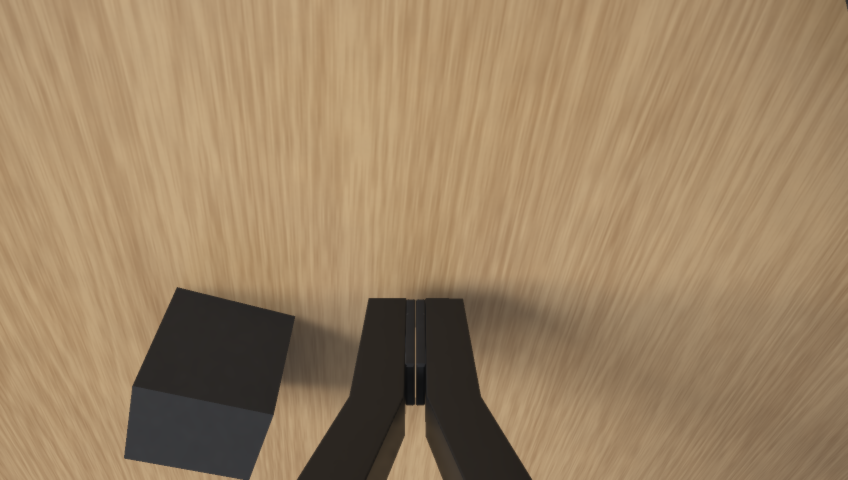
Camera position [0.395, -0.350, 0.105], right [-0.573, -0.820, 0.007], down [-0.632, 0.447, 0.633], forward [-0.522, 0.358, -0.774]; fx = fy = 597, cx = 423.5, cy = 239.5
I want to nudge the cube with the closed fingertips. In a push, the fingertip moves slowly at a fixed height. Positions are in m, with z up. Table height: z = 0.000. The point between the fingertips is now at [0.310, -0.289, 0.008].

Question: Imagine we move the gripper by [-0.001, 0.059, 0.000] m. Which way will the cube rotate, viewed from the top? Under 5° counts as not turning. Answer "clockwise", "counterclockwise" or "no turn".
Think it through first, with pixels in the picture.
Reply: The push goes from [415, 319] to [243, 408].
In the picture, it goes mostly left.
The center of mass is at [213, 384]. Projected to the push's height, it's at [220, 361].
The push's line passes below the center of mass.
Pushing left, below the center of mass, turns it clockwise.
Answer: clockwise

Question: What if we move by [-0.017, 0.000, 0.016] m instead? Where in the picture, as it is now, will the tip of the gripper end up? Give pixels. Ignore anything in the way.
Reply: [458, 410]

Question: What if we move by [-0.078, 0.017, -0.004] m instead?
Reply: [512, 467]

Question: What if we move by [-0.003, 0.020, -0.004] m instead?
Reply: [359, 346]

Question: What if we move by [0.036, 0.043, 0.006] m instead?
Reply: [166, 328]
